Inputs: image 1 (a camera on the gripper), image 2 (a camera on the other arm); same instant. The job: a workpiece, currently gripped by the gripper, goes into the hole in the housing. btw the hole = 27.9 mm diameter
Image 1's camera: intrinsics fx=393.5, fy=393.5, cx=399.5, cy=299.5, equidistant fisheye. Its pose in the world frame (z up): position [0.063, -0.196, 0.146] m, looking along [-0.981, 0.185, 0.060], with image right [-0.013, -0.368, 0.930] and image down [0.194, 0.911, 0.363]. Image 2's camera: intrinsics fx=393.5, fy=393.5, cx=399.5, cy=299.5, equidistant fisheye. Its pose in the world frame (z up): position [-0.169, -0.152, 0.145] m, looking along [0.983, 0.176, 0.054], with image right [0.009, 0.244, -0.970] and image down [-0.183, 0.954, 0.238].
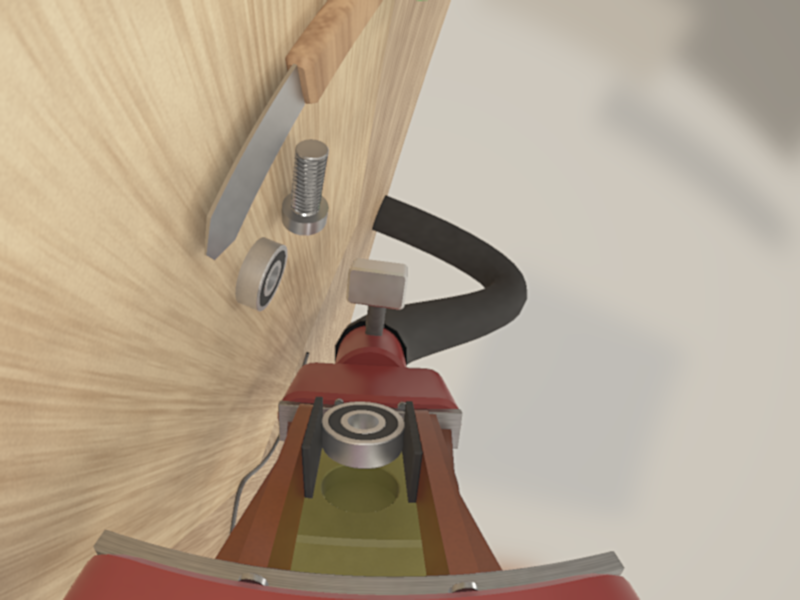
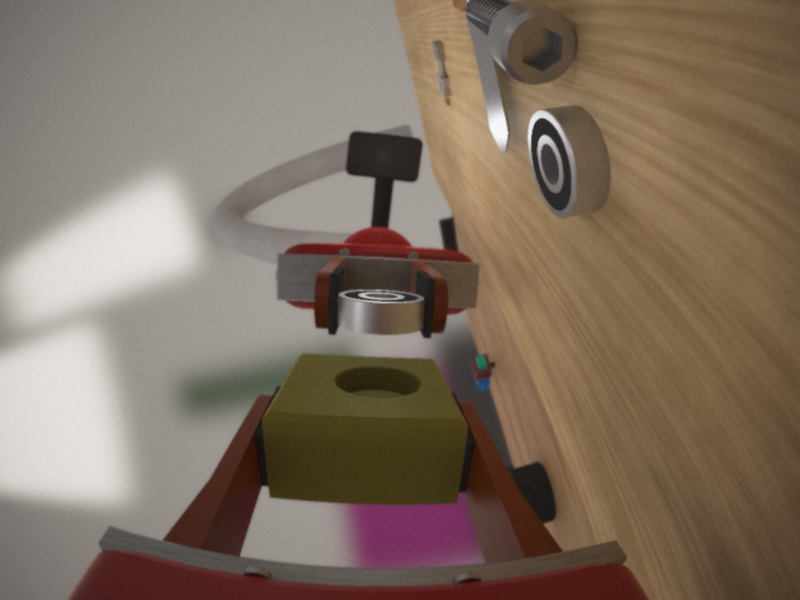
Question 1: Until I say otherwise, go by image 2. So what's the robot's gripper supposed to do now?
It's lined up and straight, so slide it straight in.

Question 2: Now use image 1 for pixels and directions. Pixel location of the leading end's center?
(362, 443)

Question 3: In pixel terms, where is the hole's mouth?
(360, 485)

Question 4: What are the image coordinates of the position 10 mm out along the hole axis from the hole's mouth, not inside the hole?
(361, 464)

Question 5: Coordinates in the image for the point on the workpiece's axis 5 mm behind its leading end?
(362, 431)

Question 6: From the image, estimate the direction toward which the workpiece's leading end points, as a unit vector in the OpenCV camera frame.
[-0.07, 0.97, 0.22]

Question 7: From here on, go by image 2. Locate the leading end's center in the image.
(380, 324)

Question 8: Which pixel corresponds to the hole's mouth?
(378, 380)

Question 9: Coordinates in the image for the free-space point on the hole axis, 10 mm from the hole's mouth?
(379, 351)

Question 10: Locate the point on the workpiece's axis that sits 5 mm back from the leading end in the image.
(380, 308)

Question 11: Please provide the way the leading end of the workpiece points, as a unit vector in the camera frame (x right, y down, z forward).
[-0.06, 0.99, 0.15]

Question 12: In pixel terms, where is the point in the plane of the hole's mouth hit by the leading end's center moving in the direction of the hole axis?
(377, 380)

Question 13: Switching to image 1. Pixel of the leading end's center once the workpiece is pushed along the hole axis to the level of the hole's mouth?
(360, 485)
